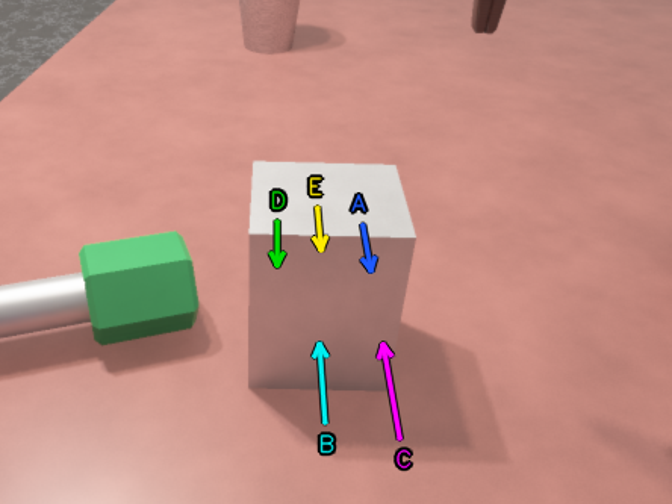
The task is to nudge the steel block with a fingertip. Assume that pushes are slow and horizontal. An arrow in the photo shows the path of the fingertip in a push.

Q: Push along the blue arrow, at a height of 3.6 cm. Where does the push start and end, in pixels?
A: From (362, 224) to (370, 270)

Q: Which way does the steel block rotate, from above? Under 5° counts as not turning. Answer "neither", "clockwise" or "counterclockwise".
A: clockwise
